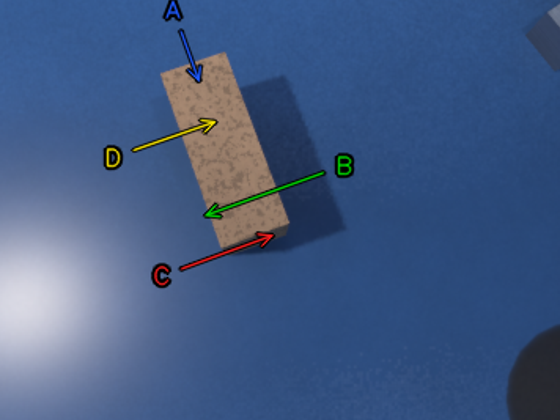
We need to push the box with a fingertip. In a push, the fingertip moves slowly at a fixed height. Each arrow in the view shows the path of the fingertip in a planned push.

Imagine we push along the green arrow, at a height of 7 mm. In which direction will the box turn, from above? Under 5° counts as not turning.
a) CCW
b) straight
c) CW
c

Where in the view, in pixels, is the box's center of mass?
(227, 159)

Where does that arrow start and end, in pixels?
From (323, 172) to (206, 215)
